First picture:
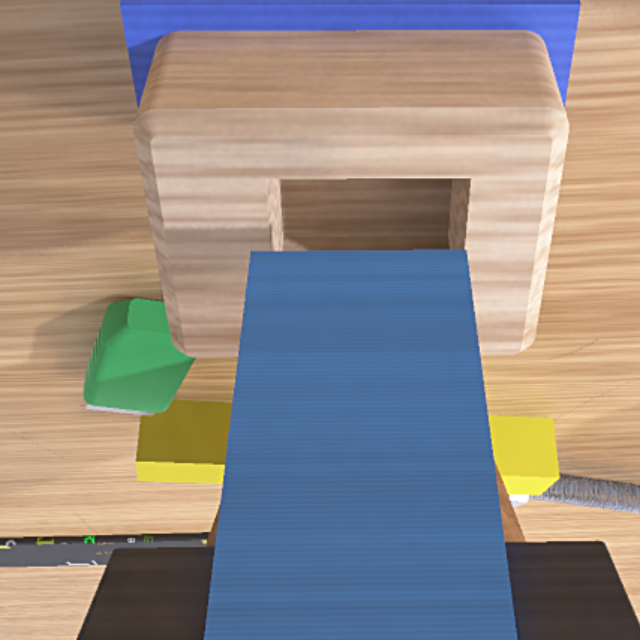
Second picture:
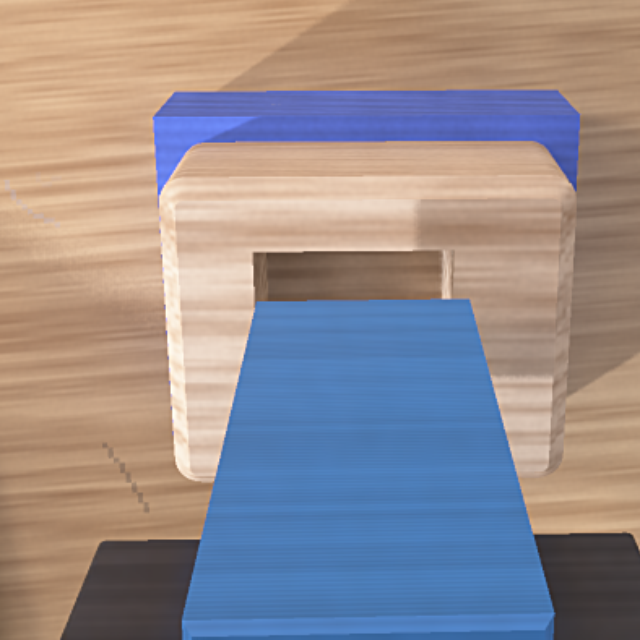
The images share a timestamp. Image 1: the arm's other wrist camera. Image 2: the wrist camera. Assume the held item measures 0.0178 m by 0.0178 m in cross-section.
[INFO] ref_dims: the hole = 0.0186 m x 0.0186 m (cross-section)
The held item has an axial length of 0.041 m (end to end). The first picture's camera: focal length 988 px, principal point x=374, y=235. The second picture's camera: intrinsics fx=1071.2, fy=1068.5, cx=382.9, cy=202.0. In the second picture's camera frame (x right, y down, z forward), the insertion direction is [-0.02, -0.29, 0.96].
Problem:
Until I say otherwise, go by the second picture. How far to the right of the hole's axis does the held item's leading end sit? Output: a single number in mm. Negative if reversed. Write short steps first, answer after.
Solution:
Tip at x=364, y=393, hole at x=354, y=343
Gap along the axis ≈ 9.4 mm
Pushed straight in, it lands at x=363, y=348
Its miss has a component of 9.6 px to the right
Scale that way ≈ 10.57 px/mm
Offset = 9.6 / 10.57 = 0.9 mm
Answer: 0.9
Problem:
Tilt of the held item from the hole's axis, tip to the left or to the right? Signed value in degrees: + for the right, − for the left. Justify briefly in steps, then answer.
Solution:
Tip at x=364, y=393
30 mm back along its center line: x=367, y=625
If it were straight, that would be at x=365, y=624
The difference has a component of 2.3 px to the right
At about 16.78 px/mm, that's 2.3 / 16.78 = 0.1 mm
Its back end leans asin(0.1 / 30) = 0° that way
Answer: 0
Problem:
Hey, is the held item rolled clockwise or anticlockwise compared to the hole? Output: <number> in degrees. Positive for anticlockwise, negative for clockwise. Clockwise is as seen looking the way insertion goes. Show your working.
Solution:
Across its tip, its midline runs from x=266, y=394 to x=461, y=392
Matched to the hole, that would run from x=266, y=394 to x=460, y=392
So it's rolled about 0°
Answer: 0
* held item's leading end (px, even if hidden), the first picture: x=359, y=321
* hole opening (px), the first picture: x=368, y=255
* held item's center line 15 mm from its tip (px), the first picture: x=360, y=460
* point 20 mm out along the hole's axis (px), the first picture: x=371, y=420
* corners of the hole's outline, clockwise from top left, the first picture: x=265, y=179, x=471, y=177, x=458, y=322, x=276, y=323
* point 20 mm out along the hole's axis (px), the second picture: x=352, y=451
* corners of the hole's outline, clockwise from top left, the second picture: x=252, y=251, x=454, y=250, x=450, y=430, x=259, y=432
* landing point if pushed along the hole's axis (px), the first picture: x=358, y=251
